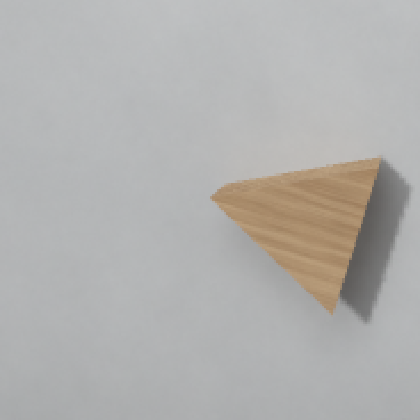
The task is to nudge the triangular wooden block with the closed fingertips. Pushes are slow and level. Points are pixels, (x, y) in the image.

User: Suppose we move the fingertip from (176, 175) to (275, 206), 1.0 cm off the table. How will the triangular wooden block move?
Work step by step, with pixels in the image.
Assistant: In the image, it goes mostly right.
The center of mass is at (311, 219).
The push's line passes through the center of mass.
Pushing right, through the center of mass, slides it with almost no turn.
Answer: It slides along with almost no turn.
